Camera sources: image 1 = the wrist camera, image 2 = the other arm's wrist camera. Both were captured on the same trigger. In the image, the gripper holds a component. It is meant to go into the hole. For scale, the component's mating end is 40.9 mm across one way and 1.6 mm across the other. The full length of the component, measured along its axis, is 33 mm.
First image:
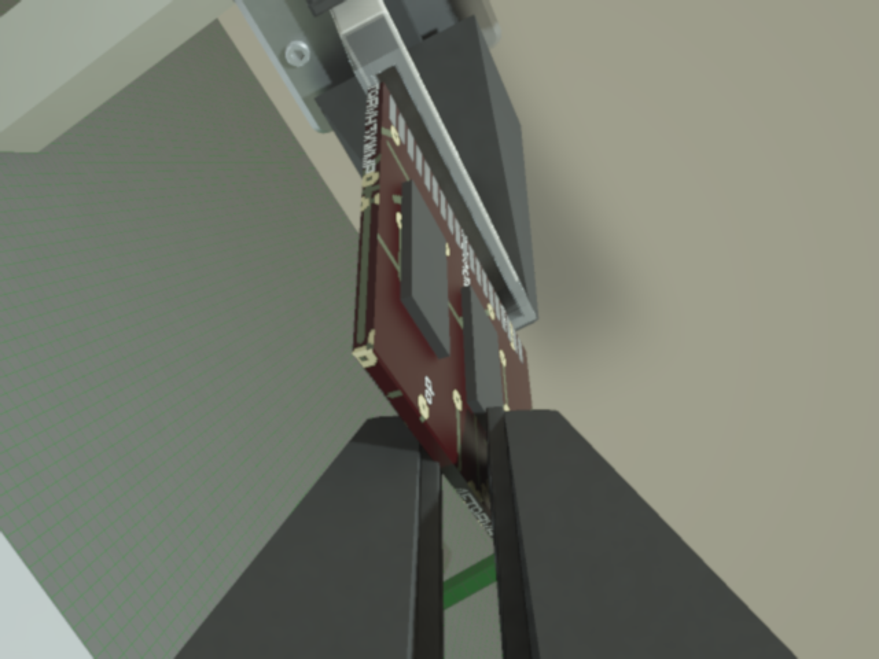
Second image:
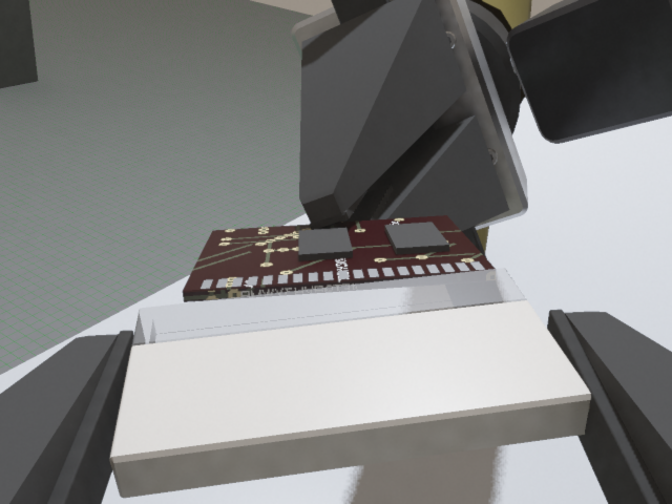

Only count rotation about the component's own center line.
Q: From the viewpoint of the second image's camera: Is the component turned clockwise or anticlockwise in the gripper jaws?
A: clockwise
